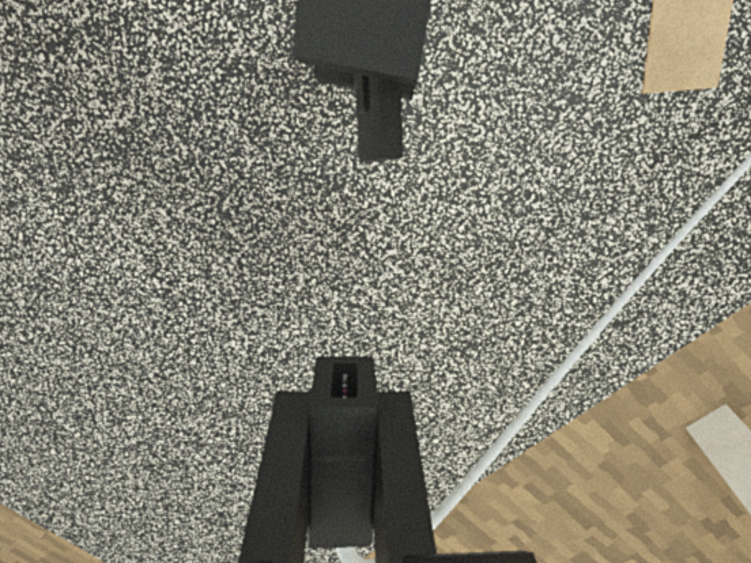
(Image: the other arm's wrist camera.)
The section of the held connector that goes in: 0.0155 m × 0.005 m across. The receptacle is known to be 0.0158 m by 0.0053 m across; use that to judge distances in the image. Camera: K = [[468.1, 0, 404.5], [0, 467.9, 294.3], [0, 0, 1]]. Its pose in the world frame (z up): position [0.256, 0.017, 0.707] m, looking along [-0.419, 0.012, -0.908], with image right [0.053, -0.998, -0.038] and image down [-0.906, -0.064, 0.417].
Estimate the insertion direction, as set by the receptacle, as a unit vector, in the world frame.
[-0.99, 0.00, 0.16]
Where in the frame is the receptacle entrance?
(344, 378)
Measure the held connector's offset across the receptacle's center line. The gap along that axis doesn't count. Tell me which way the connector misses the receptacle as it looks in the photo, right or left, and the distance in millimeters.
Right, 5.8 millimeters
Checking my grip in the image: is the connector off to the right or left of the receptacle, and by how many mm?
Right, 5.8 mm
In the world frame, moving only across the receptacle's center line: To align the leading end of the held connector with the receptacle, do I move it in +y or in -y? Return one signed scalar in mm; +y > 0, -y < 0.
3.7
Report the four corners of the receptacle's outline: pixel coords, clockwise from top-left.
(333, 363), (357, 363), (358, 397), (330, 397)
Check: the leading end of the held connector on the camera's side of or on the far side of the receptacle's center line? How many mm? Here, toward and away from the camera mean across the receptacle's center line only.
far side, 19.3 mm
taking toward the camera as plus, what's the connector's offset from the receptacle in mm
-19.3 mm
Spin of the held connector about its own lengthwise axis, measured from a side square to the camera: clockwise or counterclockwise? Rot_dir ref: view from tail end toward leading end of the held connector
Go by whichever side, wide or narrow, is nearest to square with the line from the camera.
counterclockwise
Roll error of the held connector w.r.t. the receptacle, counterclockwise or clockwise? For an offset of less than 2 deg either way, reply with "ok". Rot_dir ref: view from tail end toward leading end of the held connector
counterclockwise
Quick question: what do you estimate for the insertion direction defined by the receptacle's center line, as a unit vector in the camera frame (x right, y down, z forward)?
[-0.06, 0.96, 0.26]
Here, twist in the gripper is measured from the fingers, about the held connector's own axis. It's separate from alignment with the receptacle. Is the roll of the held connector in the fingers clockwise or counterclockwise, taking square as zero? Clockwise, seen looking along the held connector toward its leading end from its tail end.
counterclockwise
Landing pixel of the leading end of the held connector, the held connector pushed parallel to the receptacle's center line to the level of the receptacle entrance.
(372, 344)
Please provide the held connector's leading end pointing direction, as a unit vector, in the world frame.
[-0.97, -0.10, 0.20]
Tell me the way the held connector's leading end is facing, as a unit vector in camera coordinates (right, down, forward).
[0.04, 0.97, 0.22]
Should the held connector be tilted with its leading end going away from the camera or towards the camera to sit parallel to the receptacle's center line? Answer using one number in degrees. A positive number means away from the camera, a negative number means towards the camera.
3
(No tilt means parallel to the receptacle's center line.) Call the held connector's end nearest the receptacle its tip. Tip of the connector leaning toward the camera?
Yes
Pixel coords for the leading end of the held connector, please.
(380, 160)
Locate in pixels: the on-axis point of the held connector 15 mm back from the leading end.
(376, 87)
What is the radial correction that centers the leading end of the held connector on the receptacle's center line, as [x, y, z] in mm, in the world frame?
[3.2, 3.7, 19.5]
